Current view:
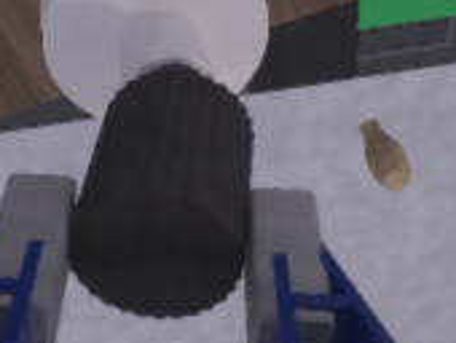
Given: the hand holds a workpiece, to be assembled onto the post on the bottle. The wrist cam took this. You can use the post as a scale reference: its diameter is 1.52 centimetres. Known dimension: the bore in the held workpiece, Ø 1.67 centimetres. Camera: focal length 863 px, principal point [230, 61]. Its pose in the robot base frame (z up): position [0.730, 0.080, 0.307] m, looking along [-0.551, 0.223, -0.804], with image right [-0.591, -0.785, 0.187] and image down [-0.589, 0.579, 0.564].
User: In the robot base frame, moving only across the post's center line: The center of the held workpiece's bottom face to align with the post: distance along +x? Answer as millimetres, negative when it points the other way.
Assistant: -0.2
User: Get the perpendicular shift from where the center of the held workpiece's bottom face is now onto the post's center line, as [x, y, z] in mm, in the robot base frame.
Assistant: [-0.2, 0.1, 0.0]
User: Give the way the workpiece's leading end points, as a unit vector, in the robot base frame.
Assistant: [-0.17, -0.19, -0.97]
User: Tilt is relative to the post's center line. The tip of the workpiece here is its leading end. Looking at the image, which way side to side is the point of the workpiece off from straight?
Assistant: Right
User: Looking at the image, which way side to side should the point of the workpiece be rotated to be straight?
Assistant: Left
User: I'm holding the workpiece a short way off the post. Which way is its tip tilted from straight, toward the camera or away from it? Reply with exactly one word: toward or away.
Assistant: away
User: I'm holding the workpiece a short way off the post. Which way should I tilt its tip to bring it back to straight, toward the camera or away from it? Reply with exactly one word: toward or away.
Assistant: toward
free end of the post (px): [171, 95]
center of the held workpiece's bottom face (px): [178, 131]
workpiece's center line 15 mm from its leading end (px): [165, 200]
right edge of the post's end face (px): [217, 85]
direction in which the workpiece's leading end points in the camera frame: [0.07, -0.56, 0.83]
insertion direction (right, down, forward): [-0.19, -0.56, 0.80]
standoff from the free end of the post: 9.3 mm
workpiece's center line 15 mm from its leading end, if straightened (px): [194, 200]
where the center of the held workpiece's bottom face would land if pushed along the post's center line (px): [170, 94]
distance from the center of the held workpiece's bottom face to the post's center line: 0.2 mm
